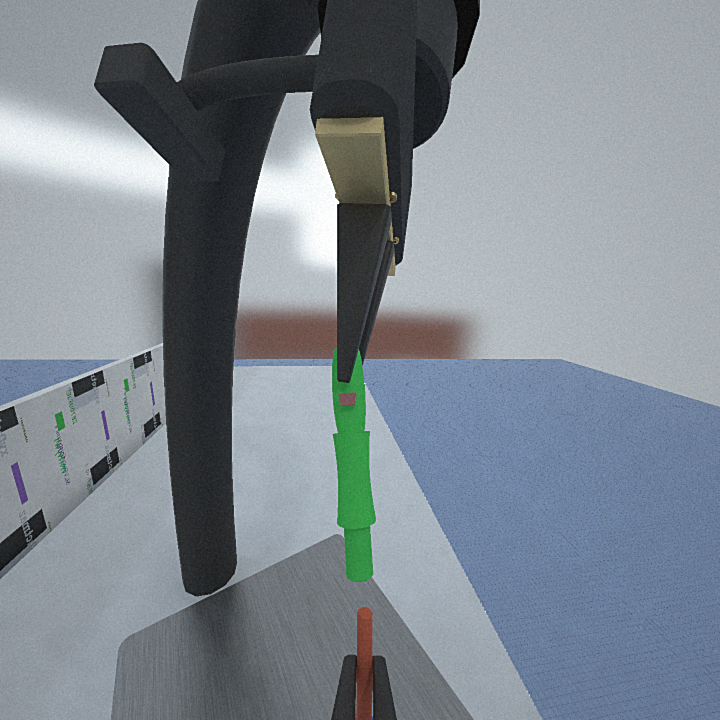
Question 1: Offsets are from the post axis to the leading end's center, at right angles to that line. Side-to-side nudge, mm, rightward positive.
2 mm
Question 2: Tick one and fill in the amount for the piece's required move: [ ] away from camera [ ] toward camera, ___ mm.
Away from camera, 3 mm
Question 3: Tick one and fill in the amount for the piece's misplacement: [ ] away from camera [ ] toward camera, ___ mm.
Toward camera, 3 mm
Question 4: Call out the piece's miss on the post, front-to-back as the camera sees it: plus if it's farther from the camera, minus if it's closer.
-3 mm
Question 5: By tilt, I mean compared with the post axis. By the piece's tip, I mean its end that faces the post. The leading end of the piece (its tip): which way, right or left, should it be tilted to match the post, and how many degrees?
Left, 4°
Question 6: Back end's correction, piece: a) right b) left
a
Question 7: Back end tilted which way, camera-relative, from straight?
Away from the camera.
